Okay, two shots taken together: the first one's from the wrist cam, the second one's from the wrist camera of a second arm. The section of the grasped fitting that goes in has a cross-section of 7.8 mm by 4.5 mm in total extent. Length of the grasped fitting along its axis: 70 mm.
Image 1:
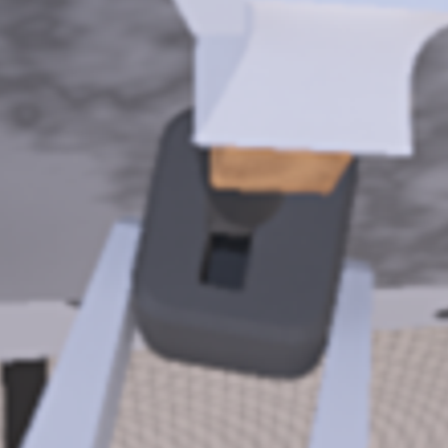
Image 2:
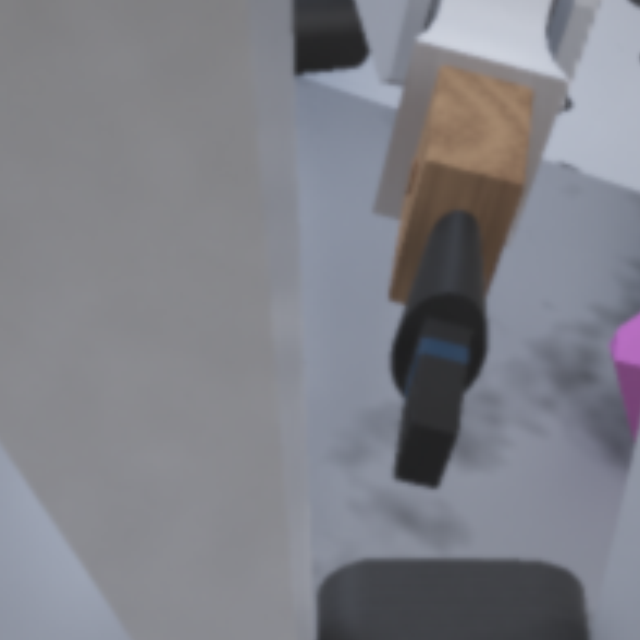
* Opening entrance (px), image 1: (227, 250)
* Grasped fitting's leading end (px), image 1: (228, 195)
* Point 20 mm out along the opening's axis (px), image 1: (228, 187)
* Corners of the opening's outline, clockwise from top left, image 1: (212, 210), (256, 218), (242, 290), (198, 282)
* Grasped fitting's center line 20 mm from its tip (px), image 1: (257, 126)
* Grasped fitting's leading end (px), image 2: (424, 457)
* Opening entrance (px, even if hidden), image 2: (430, 612)
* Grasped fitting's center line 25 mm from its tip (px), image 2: (449, 272)
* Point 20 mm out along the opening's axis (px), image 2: (424, 438)
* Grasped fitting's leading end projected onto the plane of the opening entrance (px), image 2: (430, 612)
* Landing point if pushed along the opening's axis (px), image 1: (227, 250)
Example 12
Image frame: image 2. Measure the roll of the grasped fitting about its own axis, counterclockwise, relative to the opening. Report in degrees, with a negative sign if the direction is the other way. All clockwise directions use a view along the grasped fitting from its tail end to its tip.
10.0
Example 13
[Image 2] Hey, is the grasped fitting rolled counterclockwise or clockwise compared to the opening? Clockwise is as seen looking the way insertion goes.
Counterclockwise
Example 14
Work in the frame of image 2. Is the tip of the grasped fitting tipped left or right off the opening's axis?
Left
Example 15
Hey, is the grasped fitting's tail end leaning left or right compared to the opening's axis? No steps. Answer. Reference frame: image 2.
Right
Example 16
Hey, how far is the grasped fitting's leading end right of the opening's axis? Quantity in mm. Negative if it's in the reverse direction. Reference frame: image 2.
0.0
